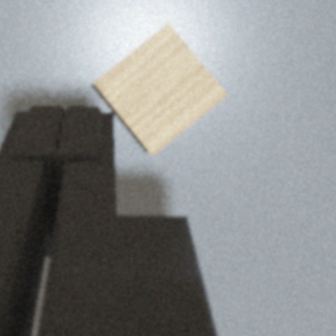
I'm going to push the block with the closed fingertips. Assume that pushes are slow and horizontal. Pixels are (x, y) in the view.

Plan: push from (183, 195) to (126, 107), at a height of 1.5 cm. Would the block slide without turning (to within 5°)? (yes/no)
no

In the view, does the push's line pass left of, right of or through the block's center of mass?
Left of it

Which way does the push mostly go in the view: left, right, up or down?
up
